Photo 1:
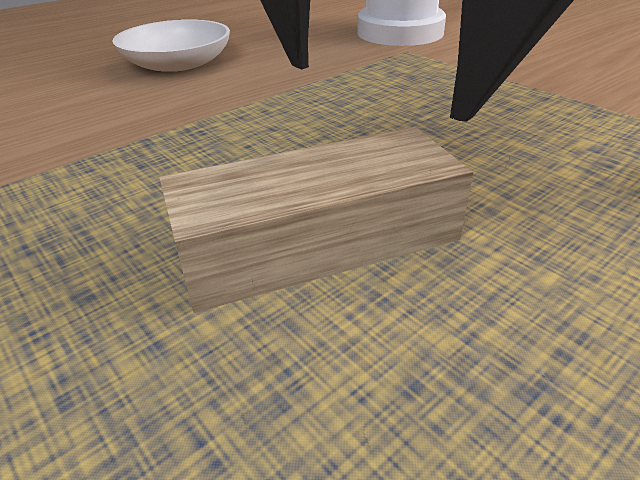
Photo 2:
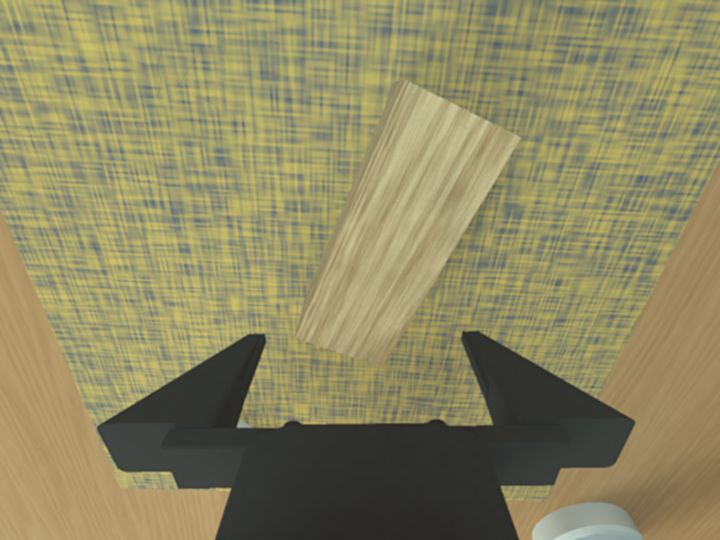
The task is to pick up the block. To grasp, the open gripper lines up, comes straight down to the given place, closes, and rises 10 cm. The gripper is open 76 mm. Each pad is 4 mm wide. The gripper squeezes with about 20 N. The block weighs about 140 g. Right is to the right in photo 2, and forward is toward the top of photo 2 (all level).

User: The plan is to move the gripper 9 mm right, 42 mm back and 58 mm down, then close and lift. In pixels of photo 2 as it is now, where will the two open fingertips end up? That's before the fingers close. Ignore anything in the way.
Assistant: [312, 332] and [441, 330]

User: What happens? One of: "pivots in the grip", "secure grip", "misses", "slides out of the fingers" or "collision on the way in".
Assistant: slides out of the fingers

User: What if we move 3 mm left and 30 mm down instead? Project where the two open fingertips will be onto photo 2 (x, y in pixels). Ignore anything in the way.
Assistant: [275, 296] and [438, 294]

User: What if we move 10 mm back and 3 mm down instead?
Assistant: [270, 352] and [456, 350]

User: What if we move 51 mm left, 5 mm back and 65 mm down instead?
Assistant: [203, 271] and [338, 270]

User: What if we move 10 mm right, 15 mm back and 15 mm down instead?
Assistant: [299, 343] and [470, 341]
